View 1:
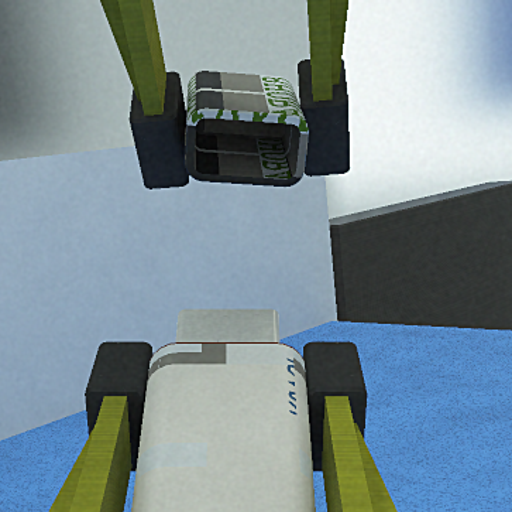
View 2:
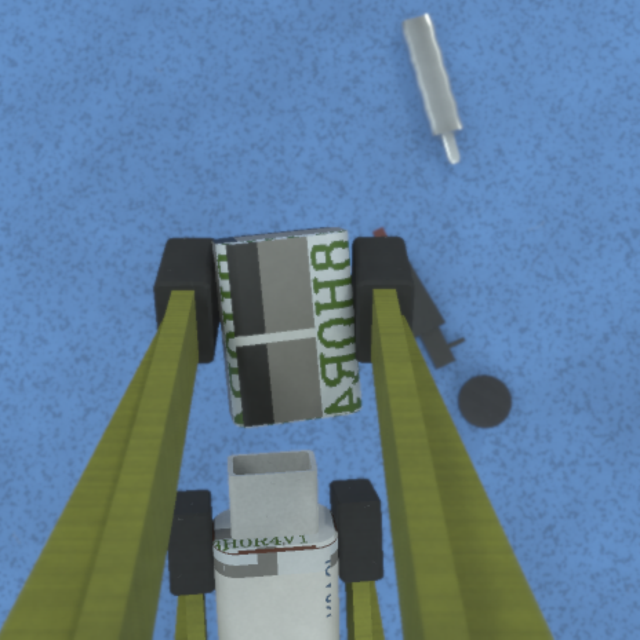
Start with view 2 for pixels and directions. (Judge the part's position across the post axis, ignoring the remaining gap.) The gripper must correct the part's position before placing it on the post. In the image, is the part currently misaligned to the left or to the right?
To the right

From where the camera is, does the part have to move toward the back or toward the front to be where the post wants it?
back

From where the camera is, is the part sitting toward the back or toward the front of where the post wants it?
front

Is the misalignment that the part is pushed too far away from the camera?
No

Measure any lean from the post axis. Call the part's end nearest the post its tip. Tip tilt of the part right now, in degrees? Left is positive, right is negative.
-3°

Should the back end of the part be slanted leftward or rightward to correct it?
It should be slanted rightward.

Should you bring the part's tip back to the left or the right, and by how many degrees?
The left, 3°

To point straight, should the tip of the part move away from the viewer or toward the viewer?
away

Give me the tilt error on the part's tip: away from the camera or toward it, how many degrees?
Toward the camera, 9°

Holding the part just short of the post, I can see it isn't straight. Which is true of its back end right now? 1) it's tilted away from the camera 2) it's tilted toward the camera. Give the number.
1
